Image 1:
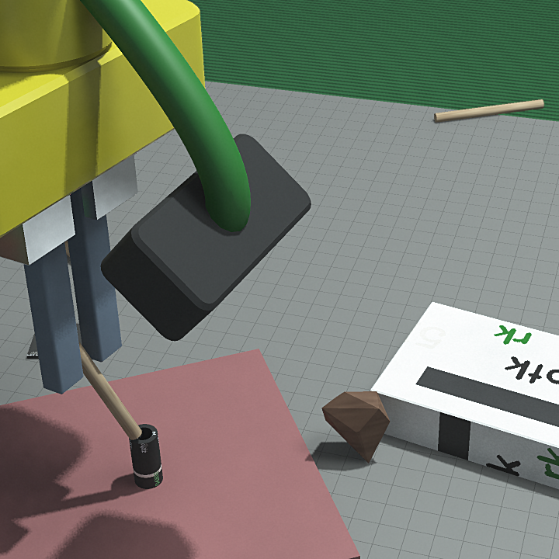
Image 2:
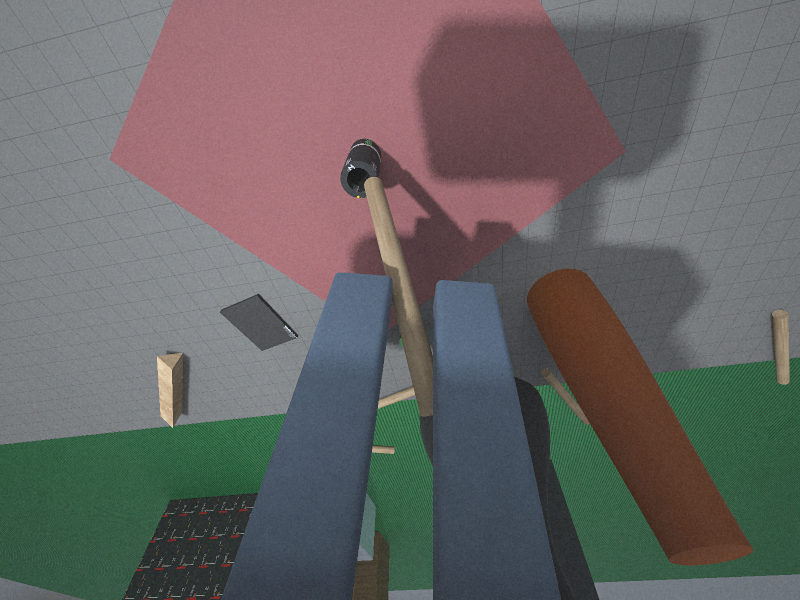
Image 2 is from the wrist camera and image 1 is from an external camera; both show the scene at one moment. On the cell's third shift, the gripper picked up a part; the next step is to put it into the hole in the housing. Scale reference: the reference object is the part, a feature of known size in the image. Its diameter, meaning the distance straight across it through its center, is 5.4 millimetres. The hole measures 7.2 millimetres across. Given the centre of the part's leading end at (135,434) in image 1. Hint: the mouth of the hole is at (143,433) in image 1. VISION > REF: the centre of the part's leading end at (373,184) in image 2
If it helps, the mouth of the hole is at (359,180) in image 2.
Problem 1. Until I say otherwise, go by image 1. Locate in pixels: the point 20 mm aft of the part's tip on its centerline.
(110,399)
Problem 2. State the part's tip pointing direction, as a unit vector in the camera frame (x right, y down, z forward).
[0.39, 0.72, 0.57]
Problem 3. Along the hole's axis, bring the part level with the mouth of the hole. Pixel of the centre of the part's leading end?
(136,440)
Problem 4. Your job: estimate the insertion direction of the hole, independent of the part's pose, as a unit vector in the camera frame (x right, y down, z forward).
[0.03, 0.82, 0.58]
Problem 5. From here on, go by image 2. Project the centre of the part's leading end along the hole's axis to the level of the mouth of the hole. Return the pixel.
(374,180)
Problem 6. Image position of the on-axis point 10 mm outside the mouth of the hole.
(355,193)
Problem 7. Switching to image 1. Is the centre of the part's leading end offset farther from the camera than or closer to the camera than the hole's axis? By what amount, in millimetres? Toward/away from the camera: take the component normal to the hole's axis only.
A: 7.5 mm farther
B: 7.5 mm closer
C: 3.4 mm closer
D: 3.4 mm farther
C
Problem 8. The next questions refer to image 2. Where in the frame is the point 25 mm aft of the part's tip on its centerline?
(390,248)
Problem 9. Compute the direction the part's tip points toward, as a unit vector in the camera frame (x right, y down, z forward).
[-0.21, -0.82, 0.53]
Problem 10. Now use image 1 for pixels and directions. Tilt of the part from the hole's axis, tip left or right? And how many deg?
22 deg right
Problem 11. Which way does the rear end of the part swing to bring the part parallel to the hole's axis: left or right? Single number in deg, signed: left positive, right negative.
-22
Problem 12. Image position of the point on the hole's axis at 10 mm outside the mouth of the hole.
(140,414)
